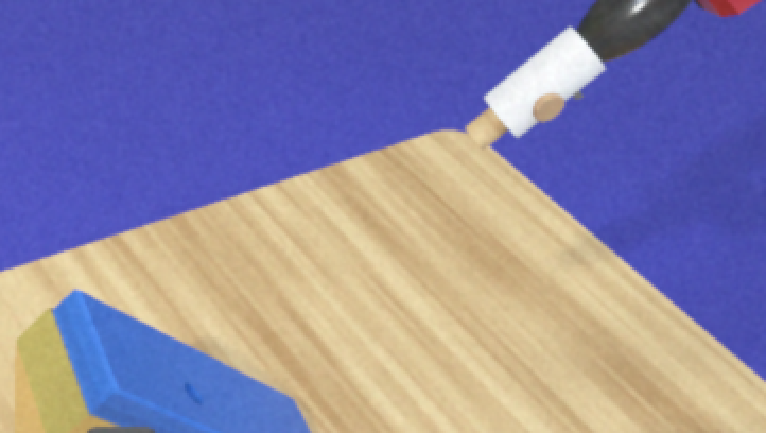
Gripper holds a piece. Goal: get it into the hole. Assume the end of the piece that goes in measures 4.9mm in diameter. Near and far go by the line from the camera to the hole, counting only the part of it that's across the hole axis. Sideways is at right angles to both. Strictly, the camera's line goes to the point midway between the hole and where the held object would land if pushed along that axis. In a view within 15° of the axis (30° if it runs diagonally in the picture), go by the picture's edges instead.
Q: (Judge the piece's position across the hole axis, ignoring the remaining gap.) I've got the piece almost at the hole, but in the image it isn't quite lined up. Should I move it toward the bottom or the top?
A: bottom

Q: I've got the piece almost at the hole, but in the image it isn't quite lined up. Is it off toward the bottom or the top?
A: top
